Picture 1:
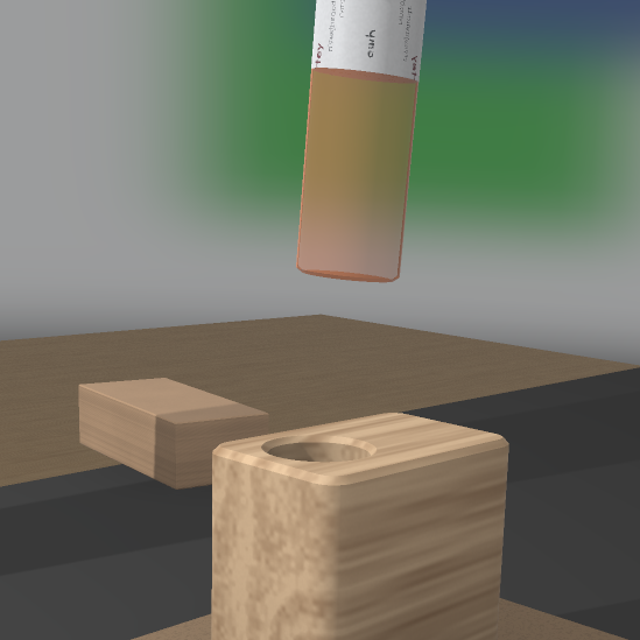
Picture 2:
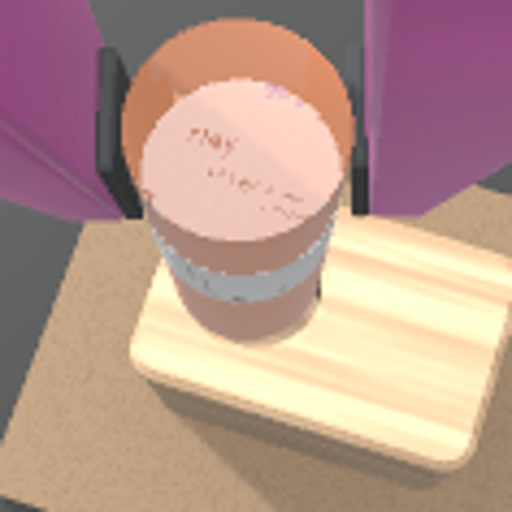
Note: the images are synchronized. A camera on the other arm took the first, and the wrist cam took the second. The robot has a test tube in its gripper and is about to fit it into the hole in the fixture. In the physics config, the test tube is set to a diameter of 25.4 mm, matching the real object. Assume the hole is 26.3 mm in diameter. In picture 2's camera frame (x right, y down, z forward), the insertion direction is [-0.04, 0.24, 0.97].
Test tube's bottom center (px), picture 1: (347,276)
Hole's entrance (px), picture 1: (319,447)
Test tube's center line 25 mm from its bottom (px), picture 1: (356,171)
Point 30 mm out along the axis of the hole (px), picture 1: (322,331)
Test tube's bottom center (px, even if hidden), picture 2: (247,268)
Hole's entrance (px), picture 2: (257,282)
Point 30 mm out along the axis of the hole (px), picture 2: (252,249)
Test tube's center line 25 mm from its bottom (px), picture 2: (245,242)
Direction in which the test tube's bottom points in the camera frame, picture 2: [-0.07, 0.19, 0.98]
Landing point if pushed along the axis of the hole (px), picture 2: (255,314)
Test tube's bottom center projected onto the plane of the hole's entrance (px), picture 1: (342,451)
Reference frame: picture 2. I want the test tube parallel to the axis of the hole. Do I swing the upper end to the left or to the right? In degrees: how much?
Left, 2°
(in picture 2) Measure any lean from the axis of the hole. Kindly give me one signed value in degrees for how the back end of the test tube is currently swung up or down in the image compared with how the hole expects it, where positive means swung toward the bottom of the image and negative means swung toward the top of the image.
+3°
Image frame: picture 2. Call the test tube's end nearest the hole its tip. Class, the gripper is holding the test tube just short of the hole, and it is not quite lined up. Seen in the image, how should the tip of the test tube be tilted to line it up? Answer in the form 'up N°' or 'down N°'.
down 3°
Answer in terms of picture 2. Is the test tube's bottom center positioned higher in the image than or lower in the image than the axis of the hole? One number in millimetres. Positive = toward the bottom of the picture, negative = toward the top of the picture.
6.7
